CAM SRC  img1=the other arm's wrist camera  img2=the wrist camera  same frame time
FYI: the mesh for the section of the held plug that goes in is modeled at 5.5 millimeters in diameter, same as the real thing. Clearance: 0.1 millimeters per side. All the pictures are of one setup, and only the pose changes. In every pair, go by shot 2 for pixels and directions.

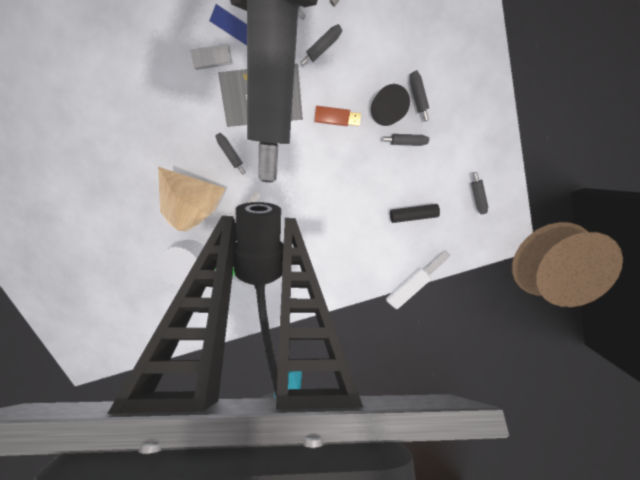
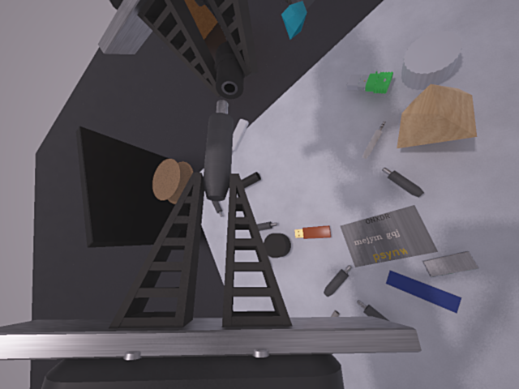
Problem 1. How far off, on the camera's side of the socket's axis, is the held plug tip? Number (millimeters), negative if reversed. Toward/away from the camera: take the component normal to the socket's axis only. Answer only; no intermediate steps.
-1.1
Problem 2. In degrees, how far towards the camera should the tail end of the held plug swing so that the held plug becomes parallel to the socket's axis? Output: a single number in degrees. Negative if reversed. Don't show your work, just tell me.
2
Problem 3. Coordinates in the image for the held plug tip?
[222, 102]
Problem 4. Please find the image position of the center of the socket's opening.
[229, 88]
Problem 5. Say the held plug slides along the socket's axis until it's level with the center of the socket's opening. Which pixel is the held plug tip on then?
[223, 89]

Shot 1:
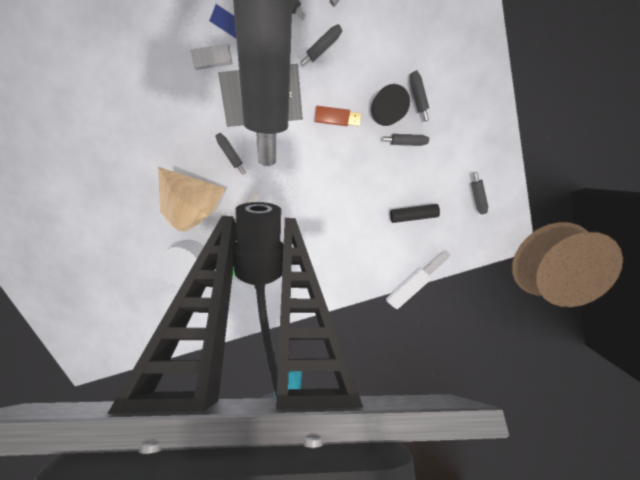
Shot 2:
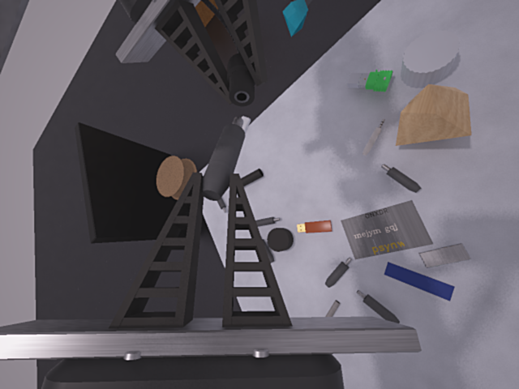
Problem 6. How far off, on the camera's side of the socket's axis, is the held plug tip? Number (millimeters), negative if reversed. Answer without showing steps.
-2.3
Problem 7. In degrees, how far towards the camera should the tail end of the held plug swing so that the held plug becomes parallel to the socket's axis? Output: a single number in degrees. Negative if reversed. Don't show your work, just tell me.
-14
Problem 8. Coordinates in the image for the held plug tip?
[239, 120]
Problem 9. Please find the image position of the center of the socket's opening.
[241, 97]
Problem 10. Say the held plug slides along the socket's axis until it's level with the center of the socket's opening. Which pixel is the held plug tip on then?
[239, 100]
